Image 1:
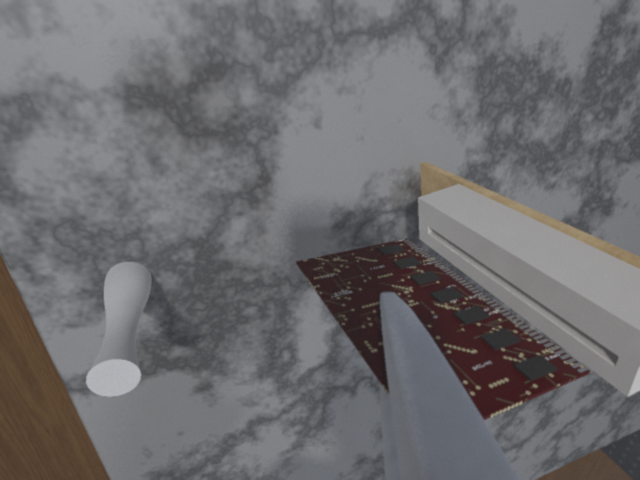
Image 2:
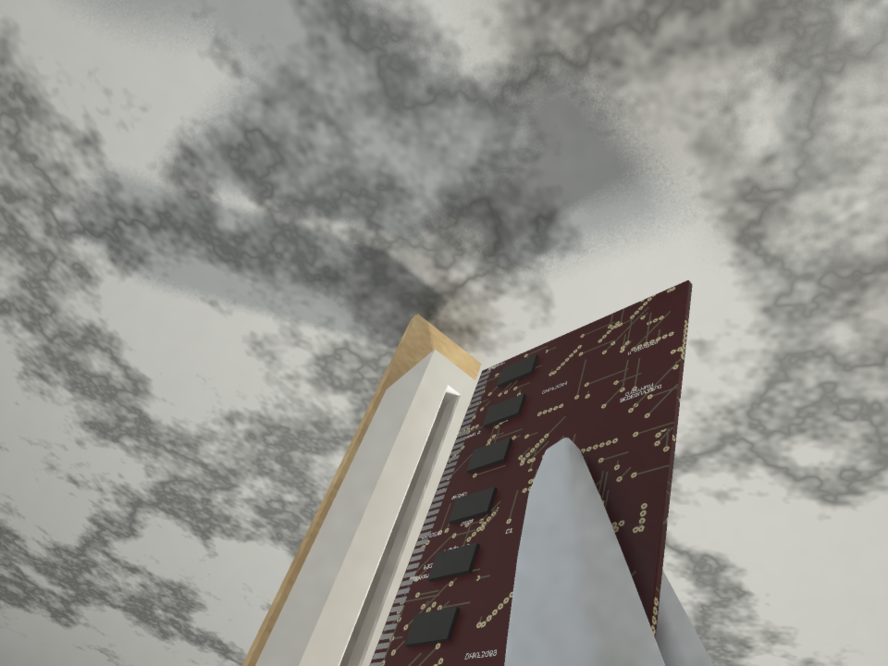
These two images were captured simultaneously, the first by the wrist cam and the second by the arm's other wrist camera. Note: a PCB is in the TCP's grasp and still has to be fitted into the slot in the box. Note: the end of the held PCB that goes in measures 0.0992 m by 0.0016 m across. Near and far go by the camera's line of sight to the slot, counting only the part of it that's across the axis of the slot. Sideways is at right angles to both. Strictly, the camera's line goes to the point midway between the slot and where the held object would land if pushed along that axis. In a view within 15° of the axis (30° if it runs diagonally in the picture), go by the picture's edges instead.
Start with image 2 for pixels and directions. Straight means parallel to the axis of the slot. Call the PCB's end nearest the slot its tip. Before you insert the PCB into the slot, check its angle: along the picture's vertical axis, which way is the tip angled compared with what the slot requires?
Up
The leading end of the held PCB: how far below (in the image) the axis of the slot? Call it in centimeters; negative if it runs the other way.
+0.04
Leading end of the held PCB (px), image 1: [475, 288]
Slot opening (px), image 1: [497, 278]
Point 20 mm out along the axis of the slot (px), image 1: [458, 294]
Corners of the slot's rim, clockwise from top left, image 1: [428, 227], [615, 355], [613, 364], [428, 233]
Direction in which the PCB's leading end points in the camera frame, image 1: [0.92, -0.18, 0.34]
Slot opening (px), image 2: [398, 537]
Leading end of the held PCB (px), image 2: [426, 522]
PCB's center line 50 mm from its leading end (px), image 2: [612, 468]
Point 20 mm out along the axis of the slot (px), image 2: [448, 507]
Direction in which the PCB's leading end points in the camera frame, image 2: [-0.70, 0.36, 0.62]
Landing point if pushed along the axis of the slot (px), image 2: [397, 539]
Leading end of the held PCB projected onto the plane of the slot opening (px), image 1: [498, 279]
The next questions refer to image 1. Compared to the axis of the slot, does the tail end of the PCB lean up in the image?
Yes
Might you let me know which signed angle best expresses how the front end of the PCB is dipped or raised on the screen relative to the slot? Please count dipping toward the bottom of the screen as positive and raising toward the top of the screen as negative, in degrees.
+5°
